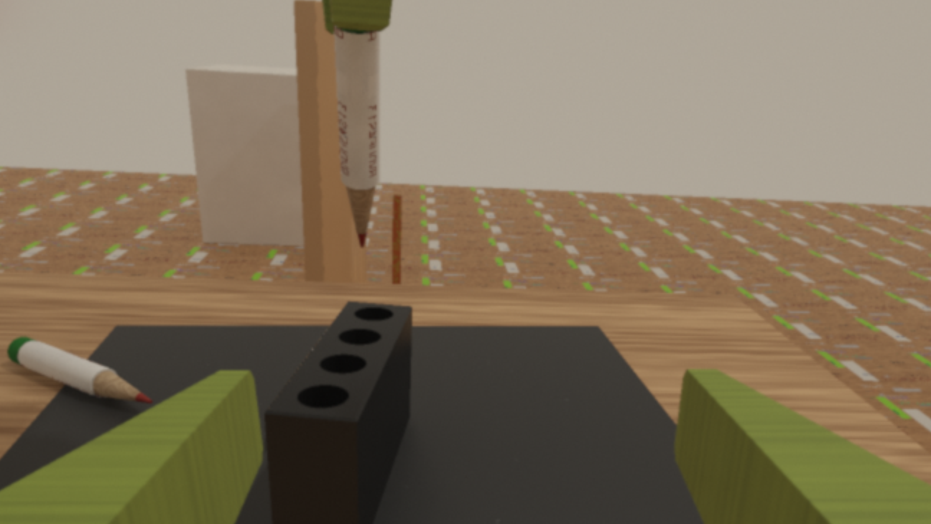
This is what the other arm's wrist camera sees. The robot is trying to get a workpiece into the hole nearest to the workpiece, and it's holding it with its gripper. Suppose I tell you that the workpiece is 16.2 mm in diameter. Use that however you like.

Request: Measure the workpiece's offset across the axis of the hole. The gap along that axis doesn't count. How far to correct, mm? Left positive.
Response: -5 mm

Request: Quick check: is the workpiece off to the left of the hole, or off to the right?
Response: It's off to the left.

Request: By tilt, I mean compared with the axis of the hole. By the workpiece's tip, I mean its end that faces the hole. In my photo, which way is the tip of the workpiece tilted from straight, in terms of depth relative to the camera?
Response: Away from the camera

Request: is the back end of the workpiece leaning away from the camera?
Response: no
